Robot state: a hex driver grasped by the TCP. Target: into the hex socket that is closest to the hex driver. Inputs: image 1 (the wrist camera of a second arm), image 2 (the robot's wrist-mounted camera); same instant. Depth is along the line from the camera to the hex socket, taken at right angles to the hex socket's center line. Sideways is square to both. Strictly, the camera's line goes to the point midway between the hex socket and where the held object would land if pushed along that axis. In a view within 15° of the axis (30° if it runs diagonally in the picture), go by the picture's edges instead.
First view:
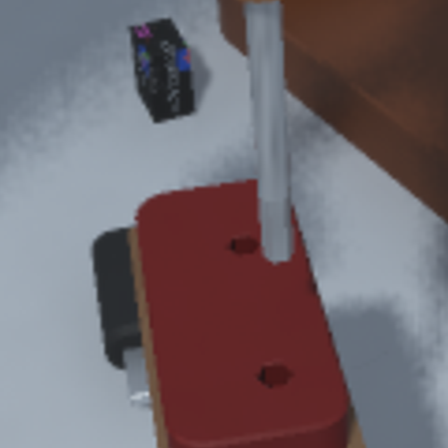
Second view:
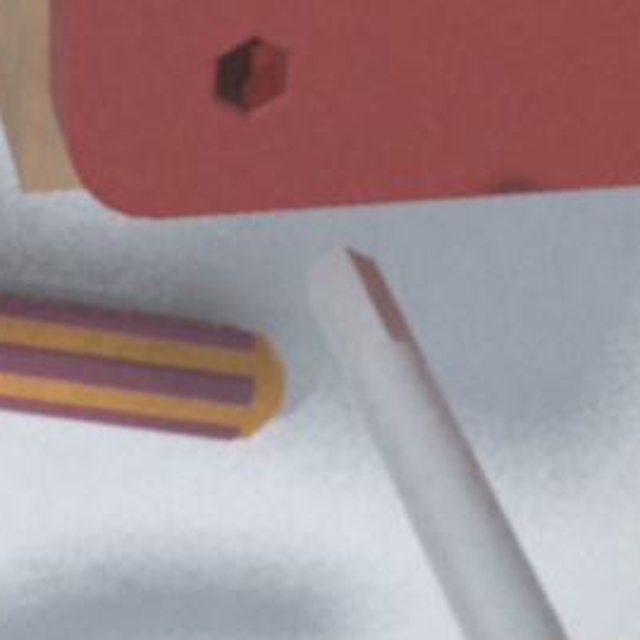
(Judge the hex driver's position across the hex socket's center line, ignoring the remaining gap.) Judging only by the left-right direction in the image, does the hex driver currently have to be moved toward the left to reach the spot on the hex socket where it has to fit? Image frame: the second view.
No

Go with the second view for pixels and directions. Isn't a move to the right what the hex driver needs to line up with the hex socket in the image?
Yes

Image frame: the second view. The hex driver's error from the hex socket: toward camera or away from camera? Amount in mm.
Away from camera, 1.4 mm.

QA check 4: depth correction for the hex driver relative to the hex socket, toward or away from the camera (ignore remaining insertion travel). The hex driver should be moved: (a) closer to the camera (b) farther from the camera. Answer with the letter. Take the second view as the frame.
a
